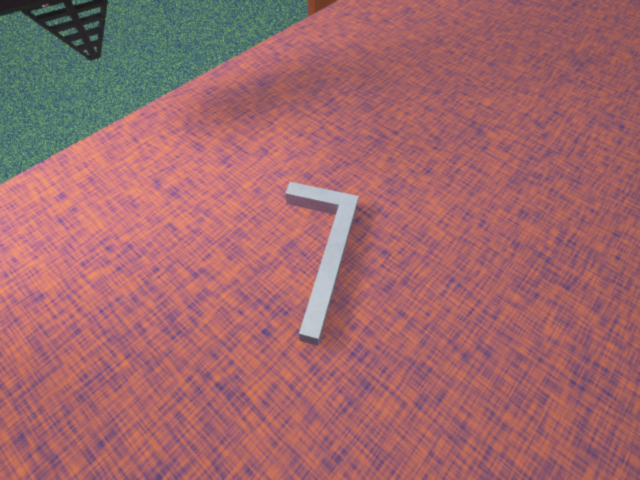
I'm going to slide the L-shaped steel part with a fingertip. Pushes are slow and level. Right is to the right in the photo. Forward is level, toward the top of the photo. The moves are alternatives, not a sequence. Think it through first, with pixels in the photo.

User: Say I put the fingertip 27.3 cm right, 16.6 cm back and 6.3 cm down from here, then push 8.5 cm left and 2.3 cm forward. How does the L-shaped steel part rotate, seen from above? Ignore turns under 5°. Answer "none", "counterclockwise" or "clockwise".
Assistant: Center of mass: (326, 243)
Path: (400, 248) to (297, 225)
Looking along the push, its line passes 1.0 cm right of the center of mass.
Pushing on the right turns it counterclockwise.
Answer: counterclockwise

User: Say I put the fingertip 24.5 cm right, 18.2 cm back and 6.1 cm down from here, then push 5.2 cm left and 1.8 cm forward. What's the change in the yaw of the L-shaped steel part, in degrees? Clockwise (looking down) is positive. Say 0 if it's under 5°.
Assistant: Center of mass: (326, 243)
Path: (367, 264) to (302, 244)
Looking along the push, its line passes 1.0 cm left of the center of mass.
Pushing on the left turns it clockwise.
Answer: 30
